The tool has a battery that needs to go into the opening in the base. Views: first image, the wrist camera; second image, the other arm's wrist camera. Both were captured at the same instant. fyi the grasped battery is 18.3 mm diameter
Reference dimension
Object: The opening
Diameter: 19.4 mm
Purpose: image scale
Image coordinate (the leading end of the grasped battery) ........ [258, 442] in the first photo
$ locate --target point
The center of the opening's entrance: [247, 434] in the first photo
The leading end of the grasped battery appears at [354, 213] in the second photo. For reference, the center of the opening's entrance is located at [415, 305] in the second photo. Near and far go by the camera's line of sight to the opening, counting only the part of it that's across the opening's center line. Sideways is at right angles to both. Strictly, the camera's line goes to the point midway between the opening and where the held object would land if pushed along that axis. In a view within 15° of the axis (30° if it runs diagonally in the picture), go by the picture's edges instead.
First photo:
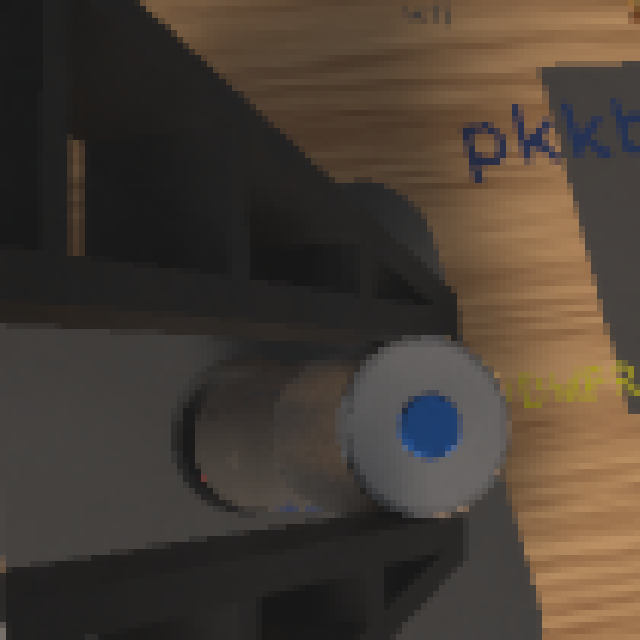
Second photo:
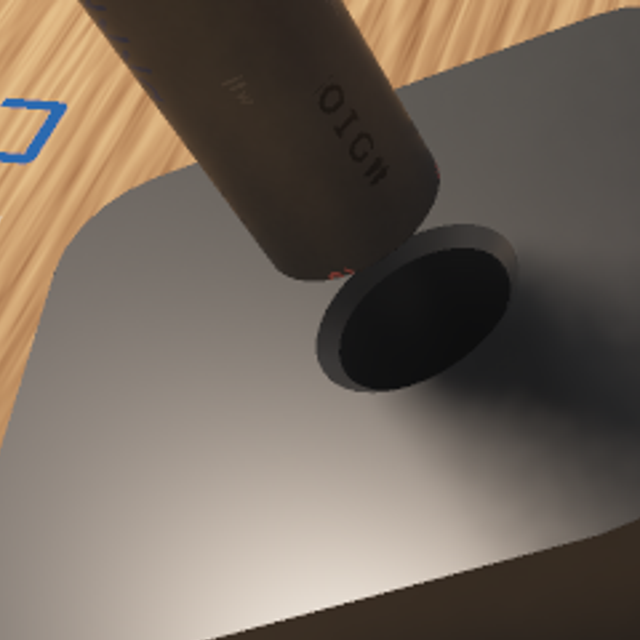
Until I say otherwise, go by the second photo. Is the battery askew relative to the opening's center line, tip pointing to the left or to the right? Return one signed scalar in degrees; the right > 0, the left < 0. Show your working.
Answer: Tip at [354, 213]
20 mm back along its center line: [239, 37]
If it were straight, that would be at [234, 36]
The difference has a component of 3.9 px to the right
At about 11.79 px/mm, that's 3.9 / 11.79 = 0.3 mm
Its rear end leans asin(0.3 / 20) = 1° that way, so its tip points to the left
Final answer: -1
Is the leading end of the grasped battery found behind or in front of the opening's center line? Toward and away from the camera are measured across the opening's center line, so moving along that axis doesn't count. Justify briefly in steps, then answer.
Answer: The second photo: tip at [354, 213], opening at [415, 305]
The first photo: tip at [258, 442], opening at [247, 434]
Let g be the gap along the axis, d the offset away from the second photo's camera, and s the offset to the right in the second photo
s ≈ 0.2 mm
In the second photo it looks 10.2 mm out along the axis: 0.82 g + 0.57 d = 10.2
In the first photo it looks 1.4 mm out along the axis: 0.24 g - 0.69 d - 0.68 s = 1.4
Solving: g = 11.3 mm, d = 1.7 mm
Final answer: Behind
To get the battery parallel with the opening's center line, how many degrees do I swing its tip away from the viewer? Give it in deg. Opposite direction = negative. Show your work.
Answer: If it were straight, the battery would be seen about 59° from end-on
It's seen about 57° from end-on
Its rear end leans 59 - 57 = 2° toward the viewer, so its tip points away from the viewer
Final answer: -2
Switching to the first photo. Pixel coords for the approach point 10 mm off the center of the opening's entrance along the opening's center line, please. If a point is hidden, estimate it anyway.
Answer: [265, 435]
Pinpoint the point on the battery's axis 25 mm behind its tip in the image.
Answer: [310, 437]
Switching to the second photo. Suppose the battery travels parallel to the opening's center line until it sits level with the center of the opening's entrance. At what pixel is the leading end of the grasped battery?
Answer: [411, 296]
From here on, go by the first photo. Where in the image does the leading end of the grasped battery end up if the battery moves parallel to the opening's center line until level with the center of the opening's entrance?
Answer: [238, 442]
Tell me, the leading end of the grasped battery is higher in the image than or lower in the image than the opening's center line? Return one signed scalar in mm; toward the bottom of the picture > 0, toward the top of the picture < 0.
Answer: 1.0
